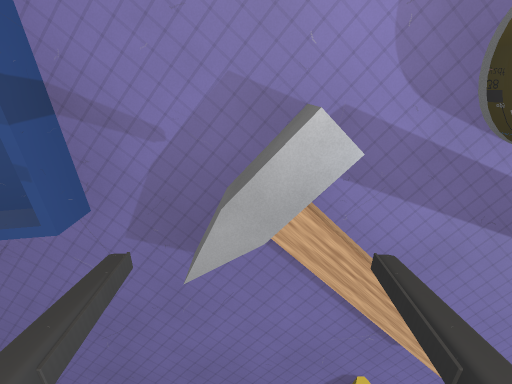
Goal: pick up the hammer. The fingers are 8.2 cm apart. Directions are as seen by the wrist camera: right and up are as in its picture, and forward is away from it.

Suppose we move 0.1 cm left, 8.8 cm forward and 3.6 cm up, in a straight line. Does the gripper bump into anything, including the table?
Yes
